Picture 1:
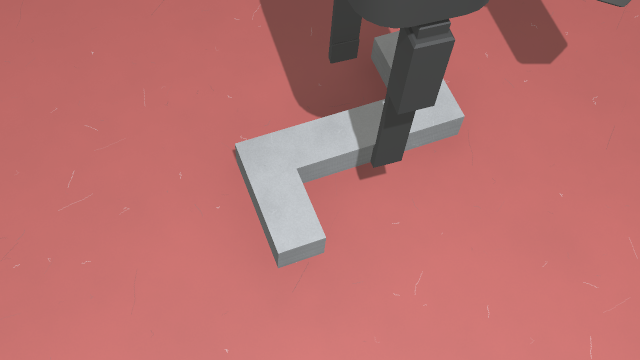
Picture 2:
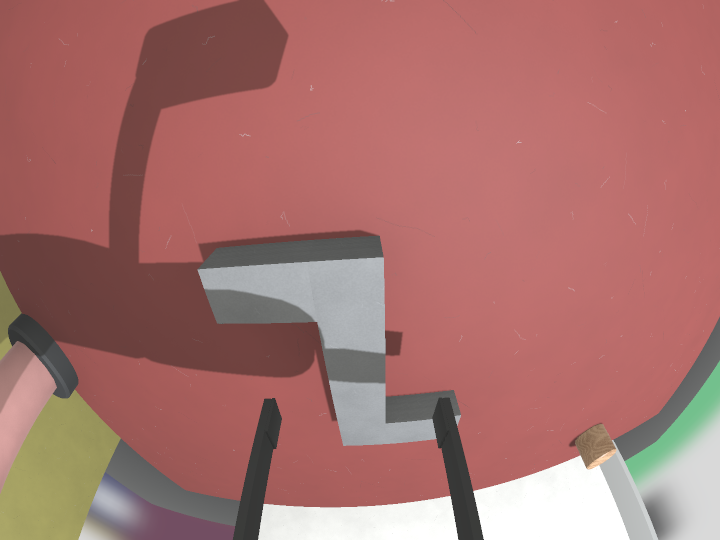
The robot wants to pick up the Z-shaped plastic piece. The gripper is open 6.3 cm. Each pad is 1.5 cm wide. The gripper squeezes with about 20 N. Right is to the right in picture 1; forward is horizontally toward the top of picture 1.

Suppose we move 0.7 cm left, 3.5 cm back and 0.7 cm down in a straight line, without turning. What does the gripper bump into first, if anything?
Nothing
